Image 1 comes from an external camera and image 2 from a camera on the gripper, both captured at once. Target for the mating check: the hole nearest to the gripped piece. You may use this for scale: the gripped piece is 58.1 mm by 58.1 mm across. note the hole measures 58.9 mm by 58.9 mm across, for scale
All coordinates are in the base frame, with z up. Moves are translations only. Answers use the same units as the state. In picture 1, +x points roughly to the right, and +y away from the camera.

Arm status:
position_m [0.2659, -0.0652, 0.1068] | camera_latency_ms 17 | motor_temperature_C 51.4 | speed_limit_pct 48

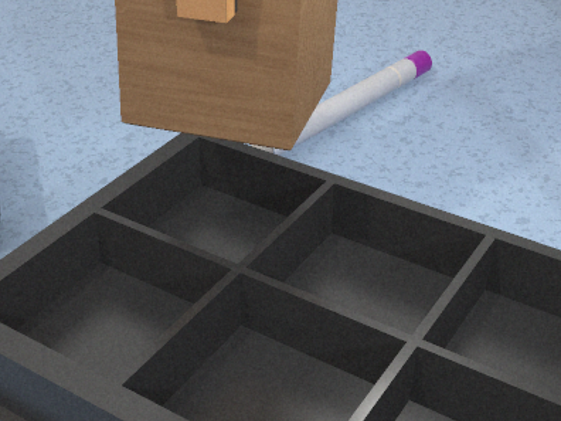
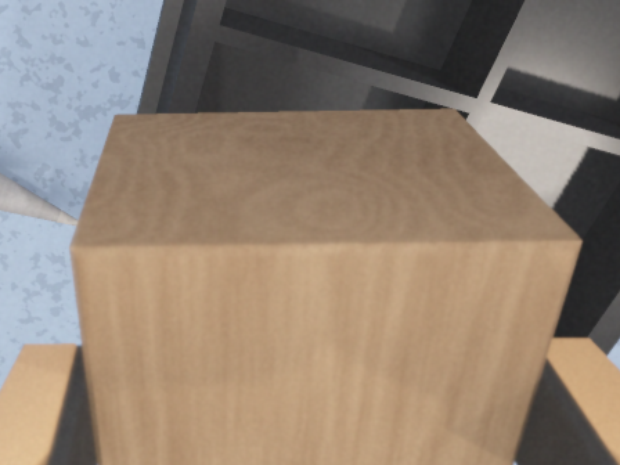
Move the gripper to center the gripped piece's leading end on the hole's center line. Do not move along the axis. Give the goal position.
[0.2596, -0.0745, 0.1068]
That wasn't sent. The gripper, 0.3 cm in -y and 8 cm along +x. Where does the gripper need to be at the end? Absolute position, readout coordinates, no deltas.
[0.3459, -0.0682, 0.1068]
